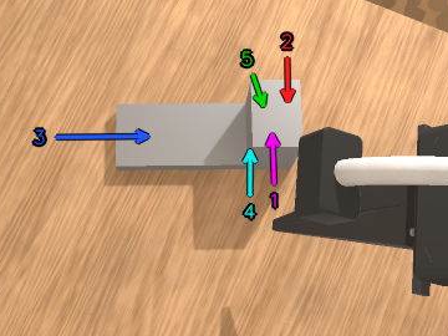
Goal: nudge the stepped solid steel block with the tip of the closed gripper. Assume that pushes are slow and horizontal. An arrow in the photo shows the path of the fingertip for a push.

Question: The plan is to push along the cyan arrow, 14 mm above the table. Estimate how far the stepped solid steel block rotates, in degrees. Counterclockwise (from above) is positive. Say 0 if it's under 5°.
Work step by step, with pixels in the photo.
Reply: The push goes from [250, 194] to [250, 151].
In the photo, it goes mostly up.
The center of mass is at [236, 130].
The push's line passes right of the center of mass.
Pushing up, right of the center of mass, turns it counterclockwise.
Answer: 13
